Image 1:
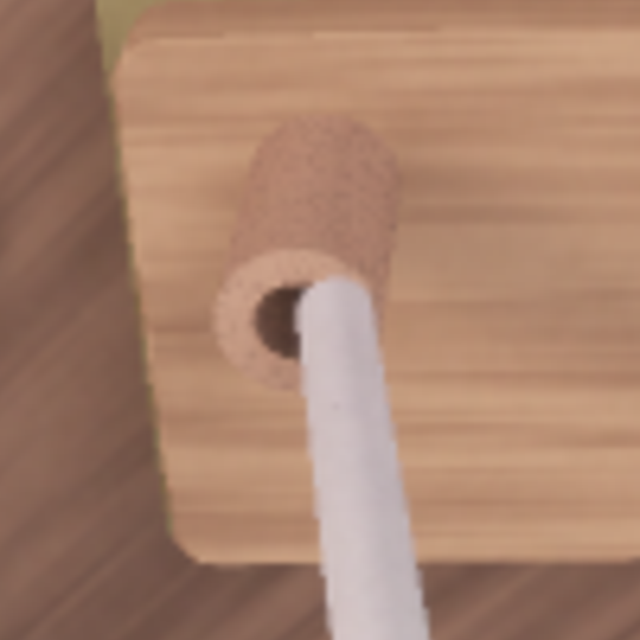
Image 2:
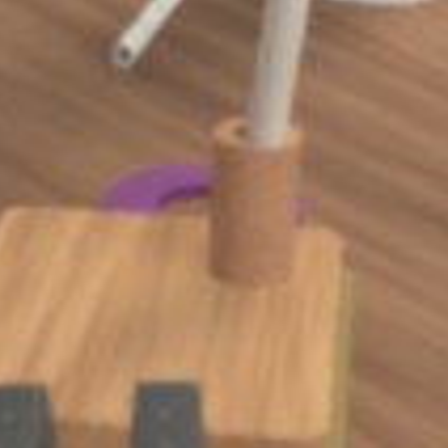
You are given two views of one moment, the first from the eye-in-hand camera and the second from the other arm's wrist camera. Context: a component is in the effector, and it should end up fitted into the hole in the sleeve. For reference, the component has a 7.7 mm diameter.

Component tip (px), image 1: (335, 312)
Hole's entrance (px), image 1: (298, 322)
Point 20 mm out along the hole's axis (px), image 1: (278, 434)
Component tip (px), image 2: (264, 137)
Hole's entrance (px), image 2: (257, 133)
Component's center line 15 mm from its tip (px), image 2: (276, 71)
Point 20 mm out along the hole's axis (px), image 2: (263, 37)
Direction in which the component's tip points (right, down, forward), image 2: [-0.15, 0.74, 0.66]
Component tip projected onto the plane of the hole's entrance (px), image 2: (264, 141)
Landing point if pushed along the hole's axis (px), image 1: (335, 308)
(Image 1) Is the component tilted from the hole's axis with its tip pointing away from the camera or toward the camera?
Away
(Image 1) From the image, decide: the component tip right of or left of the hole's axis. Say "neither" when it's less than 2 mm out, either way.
Right
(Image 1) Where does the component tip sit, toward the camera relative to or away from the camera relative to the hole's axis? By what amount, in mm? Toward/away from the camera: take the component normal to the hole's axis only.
2.4 mm toward
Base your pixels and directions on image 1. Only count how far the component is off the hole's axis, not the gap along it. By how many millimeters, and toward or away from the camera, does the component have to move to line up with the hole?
2.4 mm away from the camera.
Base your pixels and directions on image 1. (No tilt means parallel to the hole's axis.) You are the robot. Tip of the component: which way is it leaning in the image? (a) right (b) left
b
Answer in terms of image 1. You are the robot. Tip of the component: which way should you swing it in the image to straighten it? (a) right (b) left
a
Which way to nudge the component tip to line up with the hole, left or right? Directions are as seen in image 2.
Left
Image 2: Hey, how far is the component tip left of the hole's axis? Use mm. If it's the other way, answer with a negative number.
-1.4
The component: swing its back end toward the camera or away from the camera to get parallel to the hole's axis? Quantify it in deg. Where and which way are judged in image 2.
9° away
